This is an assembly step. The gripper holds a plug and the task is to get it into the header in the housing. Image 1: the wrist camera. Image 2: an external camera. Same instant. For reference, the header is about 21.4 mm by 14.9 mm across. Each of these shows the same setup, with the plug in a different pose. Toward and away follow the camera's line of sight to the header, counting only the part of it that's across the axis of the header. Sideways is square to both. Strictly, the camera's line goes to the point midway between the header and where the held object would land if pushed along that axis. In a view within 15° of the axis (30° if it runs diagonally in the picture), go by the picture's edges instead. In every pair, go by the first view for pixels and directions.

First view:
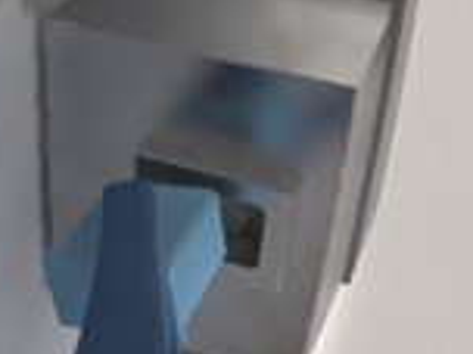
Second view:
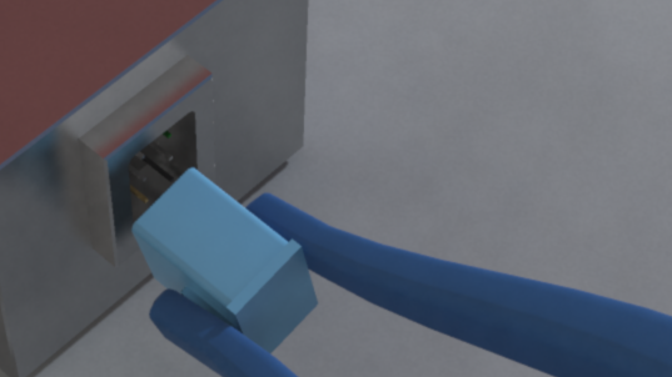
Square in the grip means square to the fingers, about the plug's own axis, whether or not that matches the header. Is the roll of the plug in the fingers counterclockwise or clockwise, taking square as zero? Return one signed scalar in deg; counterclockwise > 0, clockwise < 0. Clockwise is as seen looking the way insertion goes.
0

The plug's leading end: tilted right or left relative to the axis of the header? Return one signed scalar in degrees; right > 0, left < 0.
0

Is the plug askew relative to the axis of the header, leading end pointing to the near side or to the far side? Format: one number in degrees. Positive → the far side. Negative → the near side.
0

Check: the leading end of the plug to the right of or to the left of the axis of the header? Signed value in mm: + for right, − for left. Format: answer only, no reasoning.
-6.7

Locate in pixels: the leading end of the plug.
(167,217)

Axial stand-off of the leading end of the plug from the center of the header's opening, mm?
4.9 mm

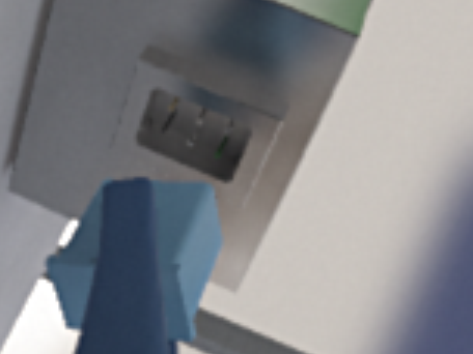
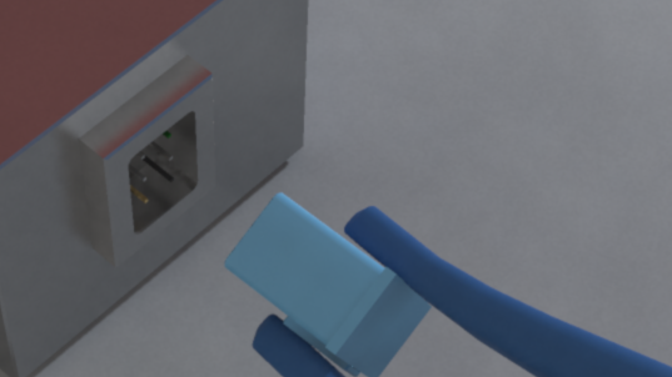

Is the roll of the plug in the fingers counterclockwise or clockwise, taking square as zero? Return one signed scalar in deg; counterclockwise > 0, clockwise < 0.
0

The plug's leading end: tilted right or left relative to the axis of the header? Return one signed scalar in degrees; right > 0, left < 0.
-1

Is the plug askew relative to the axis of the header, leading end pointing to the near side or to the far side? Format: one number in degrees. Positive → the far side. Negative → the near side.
-1

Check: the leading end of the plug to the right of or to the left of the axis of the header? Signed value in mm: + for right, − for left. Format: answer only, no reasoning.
1.7

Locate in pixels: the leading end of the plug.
(162,212)

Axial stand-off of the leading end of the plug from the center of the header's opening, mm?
22.8 mm

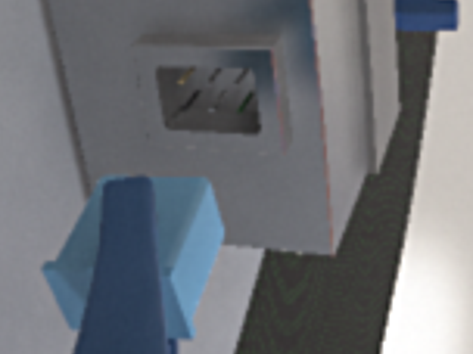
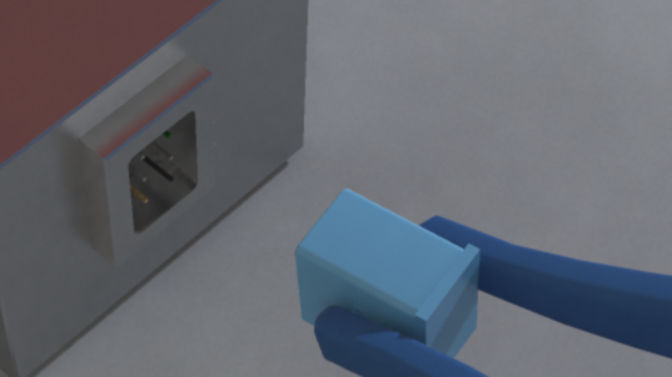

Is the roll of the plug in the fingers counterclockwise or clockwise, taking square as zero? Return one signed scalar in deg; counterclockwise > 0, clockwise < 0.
3

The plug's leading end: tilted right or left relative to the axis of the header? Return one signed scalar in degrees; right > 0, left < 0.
-8

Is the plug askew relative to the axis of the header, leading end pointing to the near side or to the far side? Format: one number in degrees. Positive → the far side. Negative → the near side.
-5

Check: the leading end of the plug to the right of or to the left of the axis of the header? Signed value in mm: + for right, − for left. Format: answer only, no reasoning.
4.8

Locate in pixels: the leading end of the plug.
(162,206)

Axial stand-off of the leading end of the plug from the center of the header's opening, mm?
30.3 mm

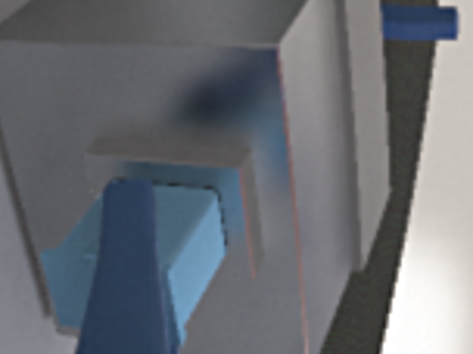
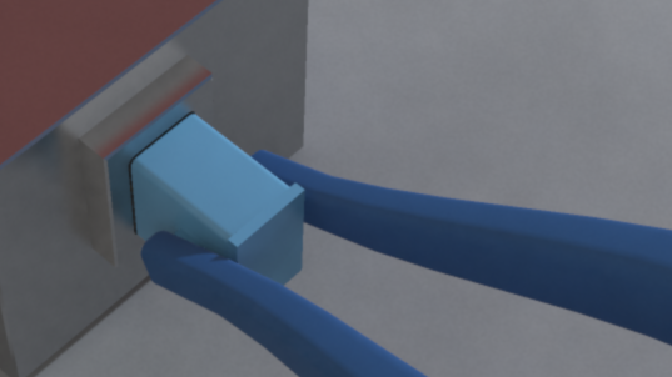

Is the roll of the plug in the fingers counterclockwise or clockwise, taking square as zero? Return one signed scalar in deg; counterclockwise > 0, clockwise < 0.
0

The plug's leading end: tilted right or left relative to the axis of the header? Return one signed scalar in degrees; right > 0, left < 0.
0

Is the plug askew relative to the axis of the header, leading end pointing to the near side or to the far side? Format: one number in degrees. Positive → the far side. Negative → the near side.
0

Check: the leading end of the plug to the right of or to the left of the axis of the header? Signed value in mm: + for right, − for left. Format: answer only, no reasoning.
0.0

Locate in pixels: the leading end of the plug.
(167,217)

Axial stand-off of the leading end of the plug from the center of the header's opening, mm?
0.2 mm
